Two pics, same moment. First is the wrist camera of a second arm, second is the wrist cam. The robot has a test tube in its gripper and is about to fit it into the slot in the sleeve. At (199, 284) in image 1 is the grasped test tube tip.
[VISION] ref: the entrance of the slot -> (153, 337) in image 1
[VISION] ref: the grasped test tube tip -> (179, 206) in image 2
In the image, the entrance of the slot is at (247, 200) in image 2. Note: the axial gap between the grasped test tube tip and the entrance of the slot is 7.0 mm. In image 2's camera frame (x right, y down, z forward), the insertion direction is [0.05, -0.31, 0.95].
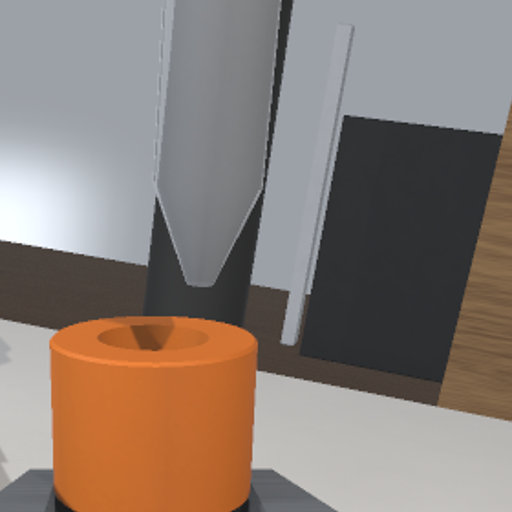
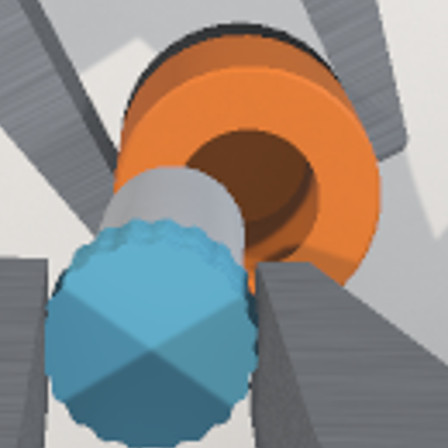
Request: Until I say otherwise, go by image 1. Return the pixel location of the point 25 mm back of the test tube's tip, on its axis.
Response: (218, 41)
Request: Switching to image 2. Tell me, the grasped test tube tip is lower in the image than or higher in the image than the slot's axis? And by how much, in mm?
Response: Higher, 1.1 mm
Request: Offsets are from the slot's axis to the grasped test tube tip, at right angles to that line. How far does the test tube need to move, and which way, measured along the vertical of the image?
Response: 1.1 mm toward the bottom
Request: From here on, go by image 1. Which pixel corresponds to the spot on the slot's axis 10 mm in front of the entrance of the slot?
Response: (154, 251)
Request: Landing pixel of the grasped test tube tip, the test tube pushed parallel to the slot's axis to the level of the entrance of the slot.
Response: (198, 344)
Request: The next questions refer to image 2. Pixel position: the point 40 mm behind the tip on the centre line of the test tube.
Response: (149, 343)
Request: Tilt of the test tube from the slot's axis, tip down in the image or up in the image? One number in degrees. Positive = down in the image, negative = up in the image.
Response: 0
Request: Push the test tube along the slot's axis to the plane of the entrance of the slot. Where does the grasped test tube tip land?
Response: (179, 188)
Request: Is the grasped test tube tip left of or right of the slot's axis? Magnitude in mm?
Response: Left, 6.3 mm
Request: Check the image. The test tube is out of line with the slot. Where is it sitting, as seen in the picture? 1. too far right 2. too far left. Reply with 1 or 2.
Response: 2
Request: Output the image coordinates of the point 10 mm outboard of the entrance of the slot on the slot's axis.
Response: (251, 227)
